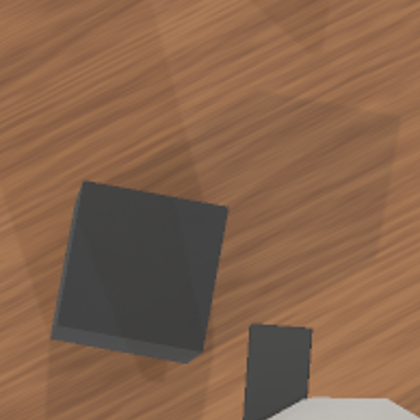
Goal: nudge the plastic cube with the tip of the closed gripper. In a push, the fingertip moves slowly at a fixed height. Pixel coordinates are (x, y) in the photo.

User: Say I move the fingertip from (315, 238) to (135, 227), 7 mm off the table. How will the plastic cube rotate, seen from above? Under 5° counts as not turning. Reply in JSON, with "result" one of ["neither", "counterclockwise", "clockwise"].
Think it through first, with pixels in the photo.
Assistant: In the photo, it goes mostly left.
The center of mass is at (136, 275). Projected to the push's height, it's at (132, 281).
The push's line passes above the center of mass.
Pushing left, above the center of mass, turns it counterclockwise.
Answer: {"result": "counterclockwise"}
